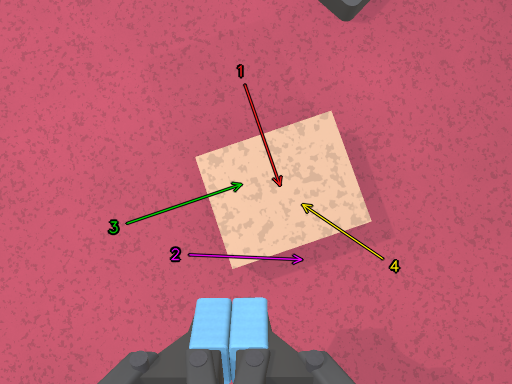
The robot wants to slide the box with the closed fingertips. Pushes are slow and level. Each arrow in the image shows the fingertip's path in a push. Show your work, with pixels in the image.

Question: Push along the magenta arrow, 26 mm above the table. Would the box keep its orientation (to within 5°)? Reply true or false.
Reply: Center of mass: [281, 191]
Path: [189, 254] to [301, 259]
Looking along the push, its line passes 33 mm right of the center of mass.
Pushing on the right turns it counterclockwise.
Answer: false
